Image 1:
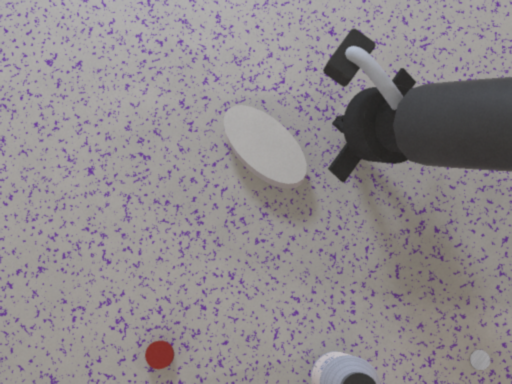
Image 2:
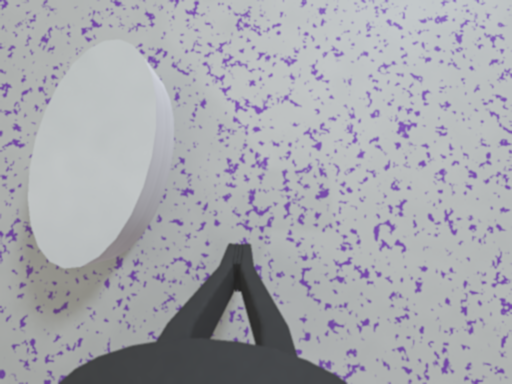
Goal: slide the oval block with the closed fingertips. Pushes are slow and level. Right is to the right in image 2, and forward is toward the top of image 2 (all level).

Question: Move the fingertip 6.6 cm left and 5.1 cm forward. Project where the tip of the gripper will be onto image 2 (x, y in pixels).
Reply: (116, 158)

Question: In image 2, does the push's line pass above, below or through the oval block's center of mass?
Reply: Through it

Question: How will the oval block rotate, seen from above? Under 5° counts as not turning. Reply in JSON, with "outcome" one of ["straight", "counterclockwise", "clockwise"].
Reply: {"outcome": "straight"}

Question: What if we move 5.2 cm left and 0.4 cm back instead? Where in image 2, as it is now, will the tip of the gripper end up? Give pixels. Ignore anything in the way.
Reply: (136, 264)

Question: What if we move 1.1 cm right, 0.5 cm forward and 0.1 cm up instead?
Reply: (261, 247)

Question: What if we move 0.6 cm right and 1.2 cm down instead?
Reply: (253, 254)

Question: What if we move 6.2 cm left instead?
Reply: (118, 257)
